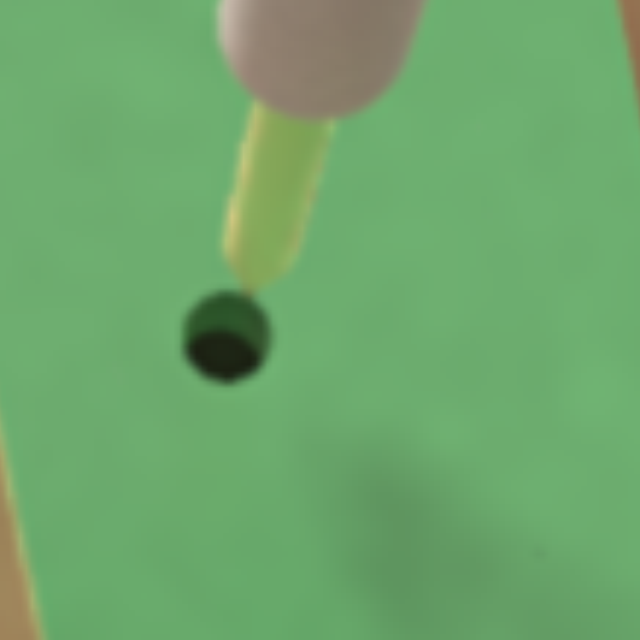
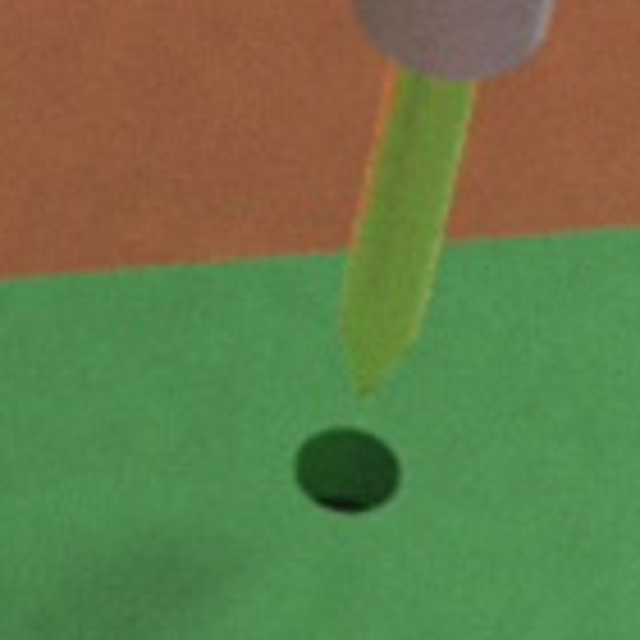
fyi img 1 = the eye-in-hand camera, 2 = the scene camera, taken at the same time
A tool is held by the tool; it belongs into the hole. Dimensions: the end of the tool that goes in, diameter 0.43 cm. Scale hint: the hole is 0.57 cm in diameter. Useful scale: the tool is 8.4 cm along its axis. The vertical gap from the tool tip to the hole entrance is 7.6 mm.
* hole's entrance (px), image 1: (226, 337)
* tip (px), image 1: (249, 290)
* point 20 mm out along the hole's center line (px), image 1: (256, 201)
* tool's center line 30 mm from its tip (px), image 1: (313, 36)
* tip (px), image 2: (361, 393)
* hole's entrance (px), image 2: (347, 470)
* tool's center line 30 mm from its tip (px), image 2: (444, 20)
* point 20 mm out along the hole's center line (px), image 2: (390, 233)
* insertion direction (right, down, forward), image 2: [0.01, 0.63, 0.78]
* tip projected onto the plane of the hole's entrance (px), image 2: (345, 481)
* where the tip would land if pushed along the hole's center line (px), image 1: (238, 339)
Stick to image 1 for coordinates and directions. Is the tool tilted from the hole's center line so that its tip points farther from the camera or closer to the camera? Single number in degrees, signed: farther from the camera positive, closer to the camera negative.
-1
